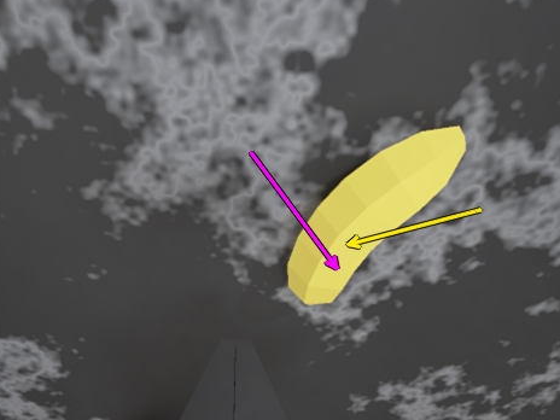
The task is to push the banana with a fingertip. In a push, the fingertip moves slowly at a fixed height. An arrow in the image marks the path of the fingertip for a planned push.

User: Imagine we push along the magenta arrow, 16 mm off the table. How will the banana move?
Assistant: It slides, and turns counterclockwise by about 35° (seen from above).
